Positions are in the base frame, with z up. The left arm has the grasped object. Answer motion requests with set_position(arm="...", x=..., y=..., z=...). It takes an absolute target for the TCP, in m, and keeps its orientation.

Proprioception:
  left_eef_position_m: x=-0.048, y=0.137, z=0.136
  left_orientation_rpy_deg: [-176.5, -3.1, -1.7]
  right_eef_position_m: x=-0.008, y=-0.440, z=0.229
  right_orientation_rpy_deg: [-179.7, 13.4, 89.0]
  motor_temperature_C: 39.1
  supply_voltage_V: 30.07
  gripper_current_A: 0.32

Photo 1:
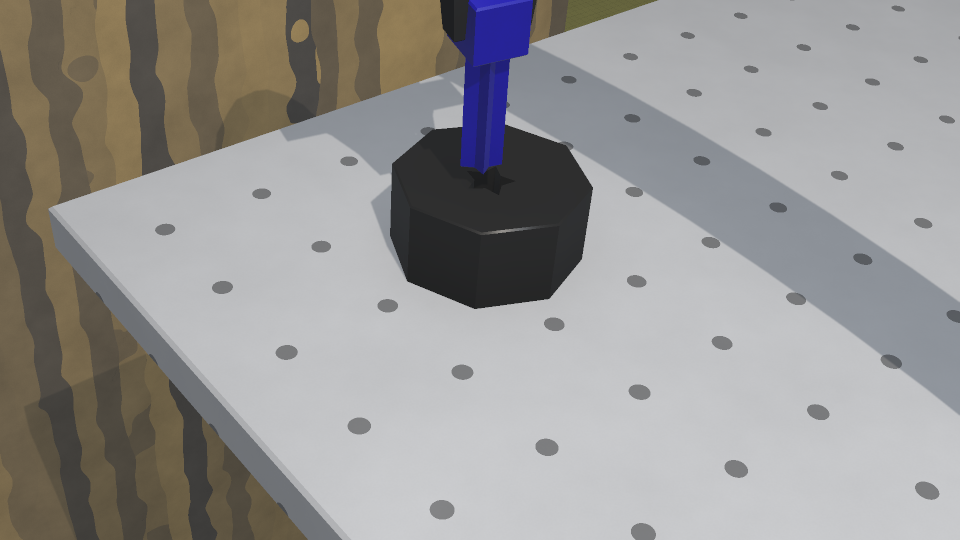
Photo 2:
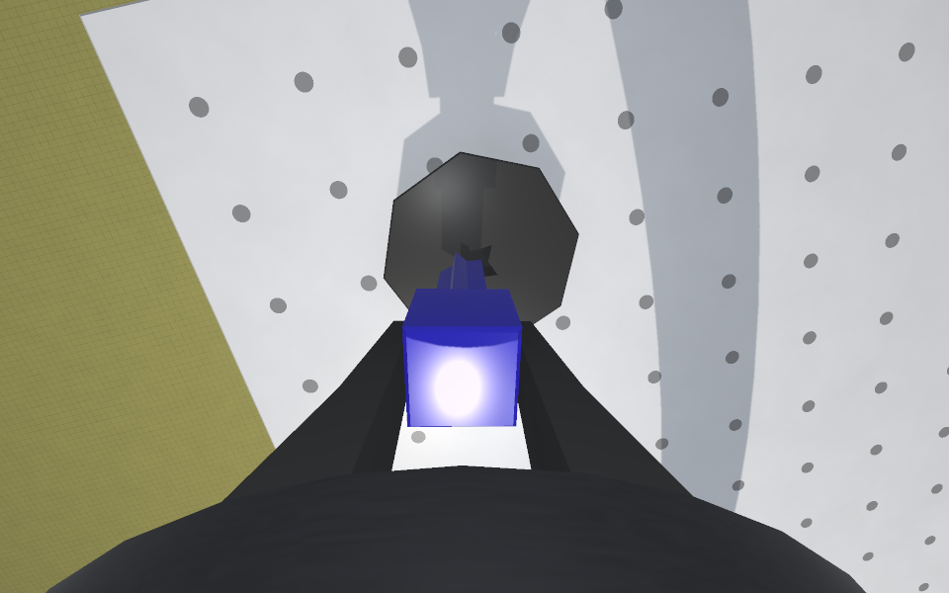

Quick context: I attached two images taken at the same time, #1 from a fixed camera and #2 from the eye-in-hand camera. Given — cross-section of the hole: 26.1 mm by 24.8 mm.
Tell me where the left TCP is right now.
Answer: x=-0.048, y=0.137, z=0.136
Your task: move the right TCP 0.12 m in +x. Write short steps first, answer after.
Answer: Now at x=-0.008, y=-0.440, z=0.229
Move by x=0.120, y=0.000, z=0.000
x: -0.008 + 0.120 = 0.112
y: -0.440 + 0.000 = -0.440
z: 0.229 + 0.000 = 0.229
So: set_position(arm="right", x=0.112, y=-0.440, z=0.229)
